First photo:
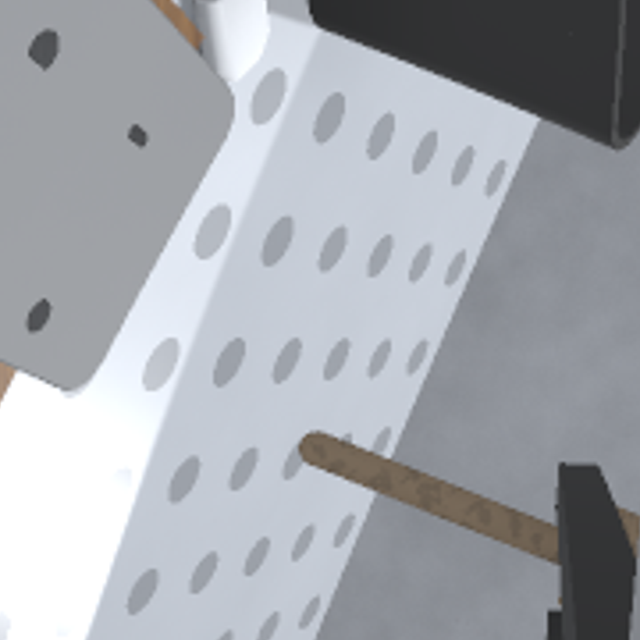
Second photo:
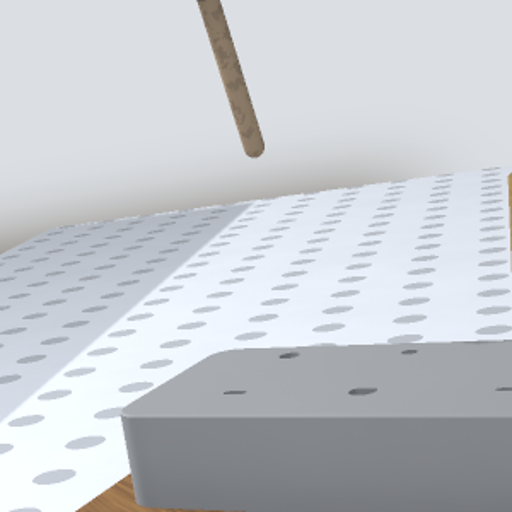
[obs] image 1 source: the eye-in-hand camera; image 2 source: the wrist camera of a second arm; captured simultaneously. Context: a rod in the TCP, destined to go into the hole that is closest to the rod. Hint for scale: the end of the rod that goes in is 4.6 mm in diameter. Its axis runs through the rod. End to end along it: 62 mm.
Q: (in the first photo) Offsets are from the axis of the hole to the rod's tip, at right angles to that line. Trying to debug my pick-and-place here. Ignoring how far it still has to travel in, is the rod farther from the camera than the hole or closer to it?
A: Farther
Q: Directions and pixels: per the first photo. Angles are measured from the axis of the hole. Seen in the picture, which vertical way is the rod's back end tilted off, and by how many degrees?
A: Up, 6°
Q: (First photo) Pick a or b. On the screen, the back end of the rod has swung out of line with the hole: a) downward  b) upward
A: b
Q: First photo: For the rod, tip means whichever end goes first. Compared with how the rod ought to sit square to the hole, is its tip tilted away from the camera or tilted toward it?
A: Toward it
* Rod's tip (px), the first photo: (300, 442)
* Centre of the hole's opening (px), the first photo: (38, 316)
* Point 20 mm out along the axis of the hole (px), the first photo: (144, 372)
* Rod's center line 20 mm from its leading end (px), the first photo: (440, 498)
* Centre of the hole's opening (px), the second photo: (289, 355)
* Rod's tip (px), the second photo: (257, 157)
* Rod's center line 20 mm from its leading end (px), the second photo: (228, 63)
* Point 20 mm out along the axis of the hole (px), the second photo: (279, 269)
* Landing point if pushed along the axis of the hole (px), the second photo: (281, 357)
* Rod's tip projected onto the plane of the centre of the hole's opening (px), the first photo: (48, 309)
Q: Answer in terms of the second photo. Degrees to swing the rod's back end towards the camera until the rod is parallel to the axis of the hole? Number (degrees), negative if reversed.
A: -1
